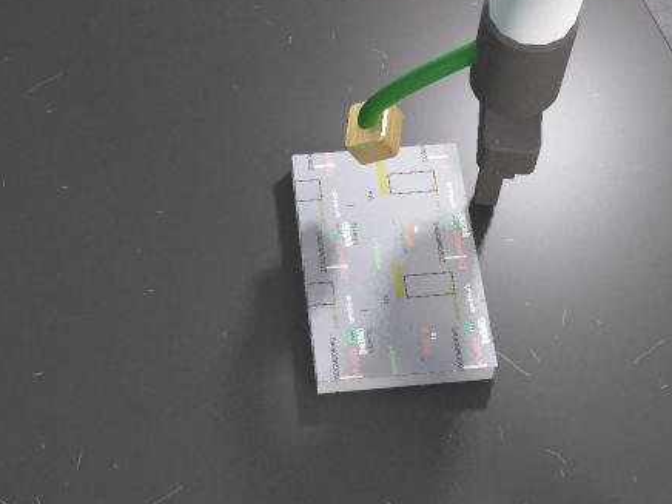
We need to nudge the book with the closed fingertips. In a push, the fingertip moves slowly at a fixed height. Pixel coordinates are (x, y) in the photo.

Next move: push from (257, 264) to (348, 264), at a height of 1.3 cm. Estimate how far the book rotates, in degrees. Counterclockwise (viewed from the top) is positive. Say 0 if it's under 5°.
0
